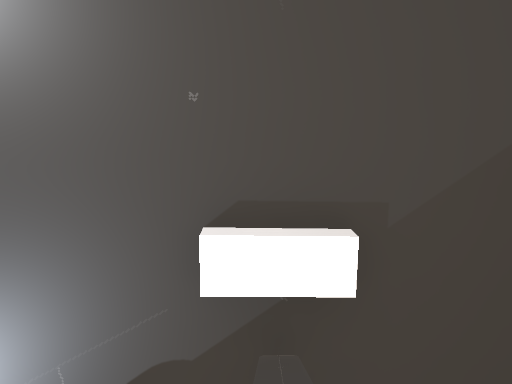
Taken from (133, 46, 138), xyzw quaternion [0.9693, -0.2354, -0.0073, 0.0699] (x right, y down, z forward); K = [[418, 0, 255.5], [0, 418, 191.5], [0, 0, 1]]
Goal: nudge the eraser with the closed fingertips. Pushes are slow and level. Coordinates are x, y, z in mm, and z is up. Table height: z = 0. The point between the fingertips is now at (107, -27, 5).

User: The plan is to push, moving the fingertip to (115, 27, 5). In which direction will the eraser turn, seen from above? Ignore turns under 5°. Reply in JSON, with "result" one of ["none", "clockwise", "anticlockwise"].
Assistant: {"result": "clockwise"}
